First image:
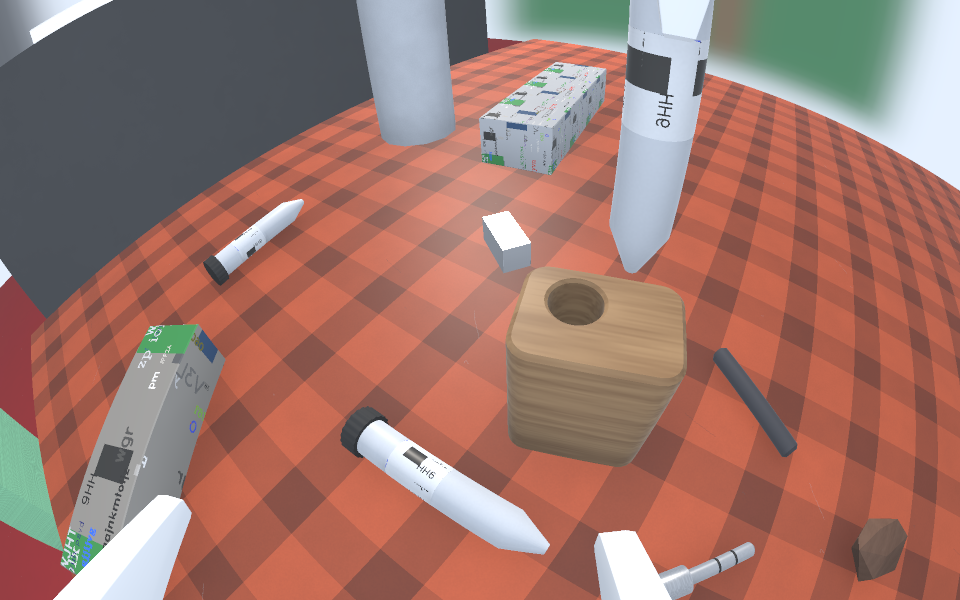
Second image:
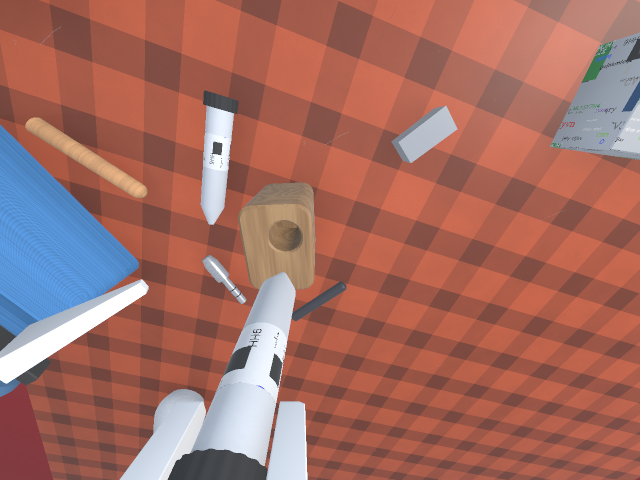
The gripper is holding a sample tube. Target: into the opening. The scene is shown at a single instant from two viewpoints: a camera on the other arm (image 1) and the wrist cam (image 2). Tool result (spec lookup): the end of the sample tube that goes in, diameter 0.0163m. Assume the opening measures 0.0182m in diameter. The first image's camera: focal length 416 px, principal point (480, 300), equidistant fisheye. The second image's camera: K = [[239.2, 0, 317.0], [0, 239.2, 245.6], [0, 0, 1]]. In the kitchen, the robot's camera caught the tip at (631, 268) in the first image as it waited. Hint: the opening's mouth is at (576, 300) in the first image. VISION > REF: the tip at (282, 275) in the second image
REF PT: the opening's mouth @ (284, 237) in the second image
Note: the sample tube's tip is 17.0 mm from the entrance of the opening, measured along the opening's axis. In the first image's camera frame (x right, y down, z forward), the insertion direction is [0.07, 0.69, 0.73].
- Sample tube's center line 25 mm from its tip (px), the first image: (646, 193)
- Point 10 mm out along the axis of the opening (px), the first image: (580, 277)
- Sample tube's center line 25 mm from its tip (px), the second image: (273, 306)
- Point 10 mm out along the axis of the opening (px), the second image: (282, 245)
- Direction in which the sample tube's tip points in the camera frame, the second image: [0.02, -0.41, 0.91]
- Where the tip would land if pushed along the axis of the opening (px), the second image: (286, 259)
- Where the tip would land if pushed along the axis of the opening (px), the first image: (620, 309)
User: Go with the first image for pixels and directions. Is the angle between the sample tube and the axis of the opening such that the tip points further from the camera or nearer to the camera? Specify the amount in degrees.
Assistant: 1° further
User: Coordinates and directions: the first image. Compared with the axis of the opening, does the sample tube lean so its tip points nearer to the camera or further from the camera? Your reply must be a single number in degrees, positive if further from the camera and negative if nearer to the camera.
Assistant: +1
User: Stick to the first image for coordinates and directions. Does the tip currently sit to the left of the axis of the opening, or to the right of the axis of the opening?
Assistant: Right
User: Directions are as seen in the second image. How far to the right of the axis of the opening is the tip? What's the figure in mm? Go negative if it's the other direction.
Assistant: +4
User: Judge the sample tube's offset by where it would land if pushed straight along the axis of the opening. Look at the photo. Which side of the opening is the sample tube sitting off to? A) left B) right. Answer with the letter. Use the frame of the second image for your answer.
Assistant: B
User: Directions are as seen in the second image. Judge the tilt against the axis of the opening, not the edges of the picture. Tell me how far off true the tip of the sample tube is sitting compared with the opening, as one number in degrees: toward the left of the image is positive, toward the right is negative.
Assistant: -2°
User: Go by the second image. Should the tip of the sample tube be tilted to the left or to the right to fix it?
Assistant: The tip should be tilted to the left.
